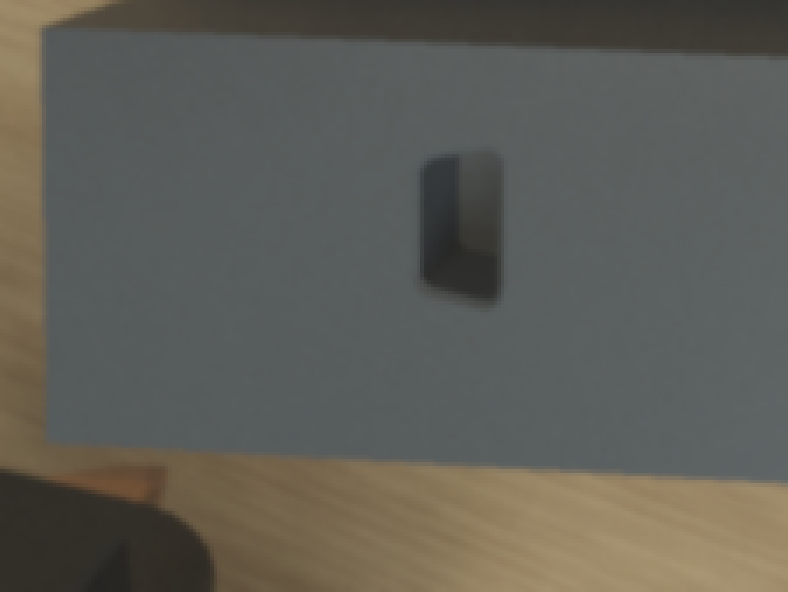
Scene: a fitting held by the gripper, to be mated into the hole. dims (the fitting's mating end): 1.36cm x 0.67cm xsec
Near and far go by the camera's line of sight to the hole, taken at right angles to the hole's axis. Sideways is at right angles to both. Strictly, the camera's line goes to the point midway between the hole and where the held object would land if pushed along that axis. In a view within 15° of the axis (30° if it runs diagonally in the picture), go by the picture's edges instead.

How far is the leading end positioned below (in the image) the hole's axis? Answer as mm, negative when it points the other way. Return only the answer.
-1.4
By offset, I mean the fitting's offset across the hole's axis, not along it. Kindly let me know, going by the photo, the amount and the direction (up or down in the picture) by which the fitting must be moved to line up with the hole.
Down, 1.4 mm
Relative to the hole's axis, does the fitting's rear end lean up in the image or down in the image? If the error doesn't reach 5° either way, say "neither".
Down
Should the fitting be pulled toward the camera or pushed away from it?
pulled
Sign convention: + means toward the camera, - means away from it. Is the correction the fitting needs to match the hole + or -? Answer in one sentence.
The correction is +.
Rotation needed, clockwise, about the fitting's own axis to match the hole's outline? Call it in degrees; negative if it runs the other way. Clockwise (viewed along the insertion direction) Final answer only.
-15
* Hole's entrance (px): (457, 226)
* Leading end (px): (138, 502)
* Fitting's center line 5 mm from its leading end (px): (89, 561)
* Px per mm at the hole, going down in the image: 10.6
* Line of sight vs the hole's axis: 31°
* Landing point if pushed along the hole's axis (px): (436, 226)
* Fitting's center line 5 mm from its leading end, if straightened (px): (84, 552)
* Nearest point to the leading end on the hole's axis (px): (169, 503)
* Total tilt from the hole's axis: 8°
